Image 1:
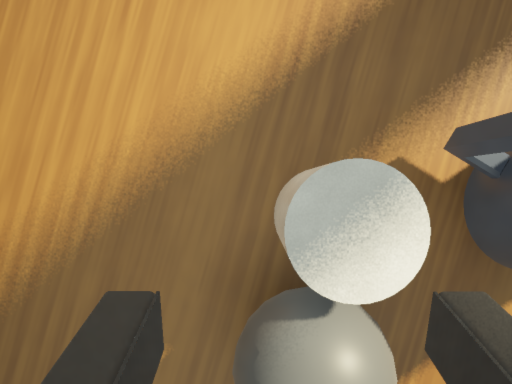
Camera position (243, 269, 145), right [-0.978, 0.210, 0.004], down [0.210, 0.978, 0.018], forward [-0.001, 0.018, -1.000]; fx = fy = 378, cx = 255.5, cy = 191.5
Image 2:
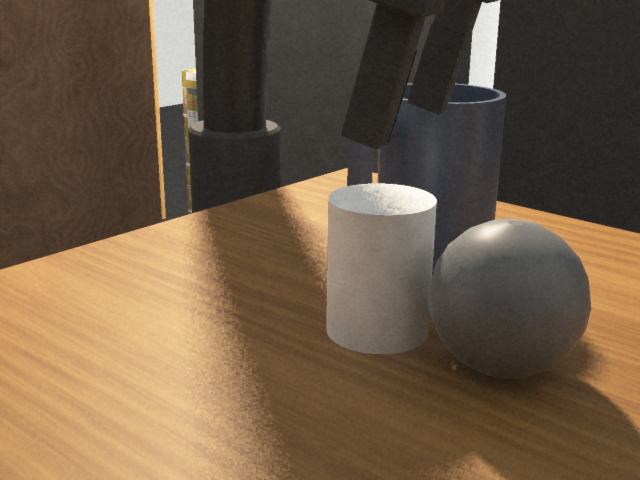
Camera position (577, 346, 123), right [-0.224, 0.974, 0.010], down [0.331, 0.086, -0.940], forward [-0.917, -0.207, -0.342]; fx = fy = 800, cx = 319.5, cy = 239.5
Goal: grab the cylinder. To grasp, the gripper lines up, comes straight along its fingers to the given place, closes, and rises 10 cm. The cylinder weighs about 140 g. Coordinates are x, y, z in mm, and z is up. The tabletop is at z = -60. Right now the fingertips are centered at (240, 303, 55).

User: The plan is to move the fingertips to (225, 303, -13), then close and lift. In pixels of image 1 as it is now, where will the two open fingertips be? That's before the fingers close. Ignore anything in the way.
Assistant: (236, 256) and (388, 256)

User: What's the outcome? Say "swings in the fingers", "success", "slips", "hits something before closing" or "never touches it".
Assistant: hits something before closing
